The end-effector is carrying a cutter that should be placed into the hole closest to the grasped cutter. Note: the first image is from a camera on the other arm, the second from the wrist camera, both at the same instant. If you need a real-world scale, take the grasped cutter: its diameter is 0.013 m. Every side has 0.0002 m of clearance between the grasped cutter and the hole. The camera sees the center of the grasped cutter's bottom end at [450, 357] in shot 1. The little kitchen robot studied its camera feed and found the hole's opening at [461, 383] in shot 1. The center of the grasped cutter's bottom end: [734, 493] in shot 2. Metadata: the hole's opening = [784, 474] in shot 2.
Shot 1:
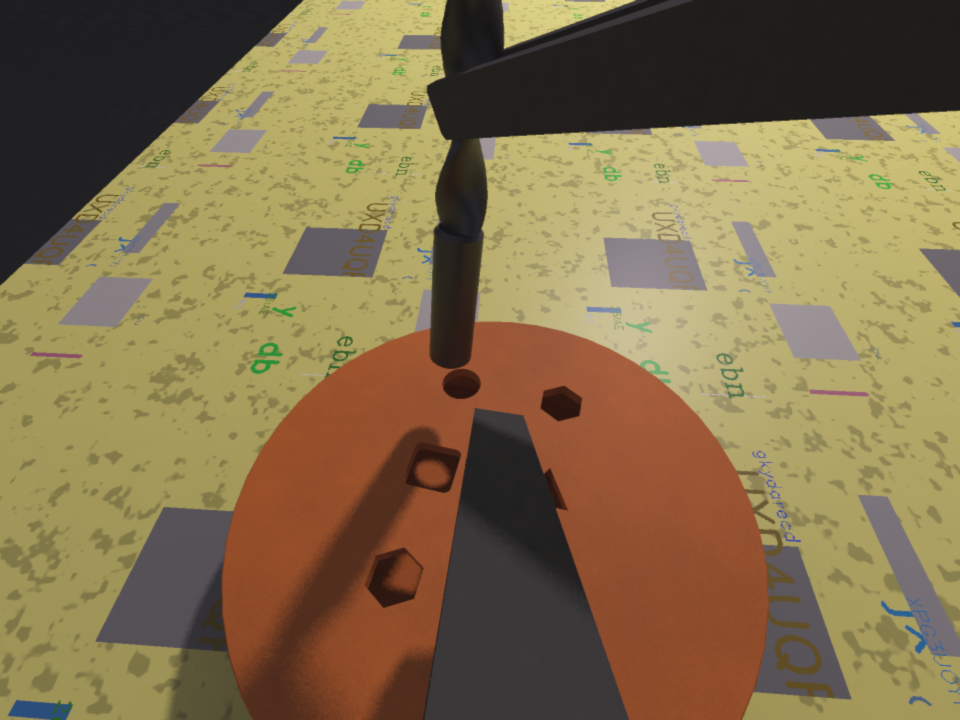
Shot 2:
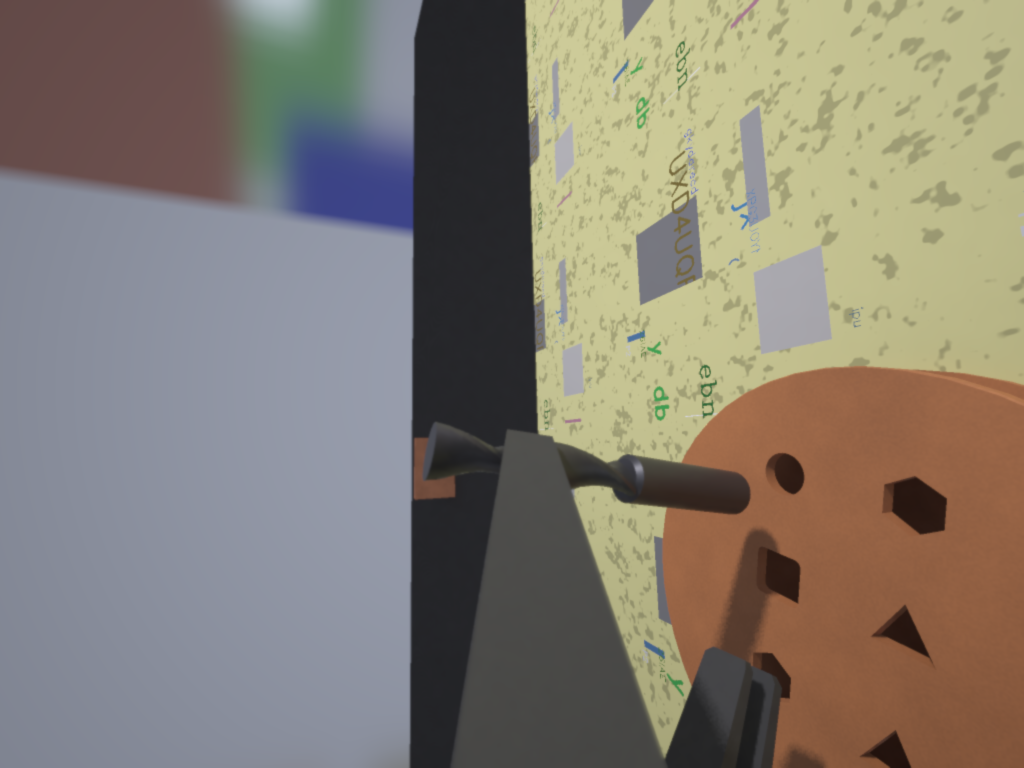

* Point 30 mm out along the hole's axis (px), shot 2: [712, 478]
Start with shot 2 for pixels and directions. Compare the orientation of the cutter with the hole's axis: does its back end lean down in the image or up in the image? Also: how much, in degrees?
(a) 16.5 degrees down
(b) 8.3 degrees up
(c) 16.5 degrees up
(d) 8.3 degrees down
b
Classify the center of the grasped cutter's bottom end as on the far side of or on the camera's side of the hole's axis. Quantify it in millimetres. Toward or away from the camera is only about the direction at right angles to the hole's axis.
3.1 mm to the far side
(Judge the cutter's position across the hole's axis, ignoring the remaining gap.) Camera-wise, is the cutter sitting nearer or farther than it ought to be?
farther
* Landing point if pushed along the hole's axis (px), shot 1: [453, 394]
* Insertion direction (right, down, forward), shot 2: [0.93, 0.03, 0.37]
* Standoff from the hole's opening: 19.2 mm
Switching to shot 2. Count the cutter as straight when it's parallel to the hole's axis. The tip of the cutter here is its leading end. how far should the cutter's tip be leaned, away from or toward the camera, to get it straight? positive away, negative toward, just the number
-6.2°
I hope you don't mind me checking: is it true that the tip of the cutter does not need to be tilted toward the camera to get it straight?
No
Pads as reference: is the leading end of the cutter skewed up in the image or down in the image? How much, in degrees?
10.6 degrees down
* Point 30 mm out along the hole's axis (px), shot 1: [458, 322]
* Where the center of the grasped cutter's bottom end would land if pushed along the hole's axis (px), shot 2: [778, 489]
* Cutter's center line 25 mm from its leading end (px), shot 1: [454, 289]
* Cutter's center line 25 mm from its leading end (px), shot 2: [674, 484]
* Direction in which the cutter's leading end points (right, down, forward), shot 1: [-0.09, 0.76, 0.65]
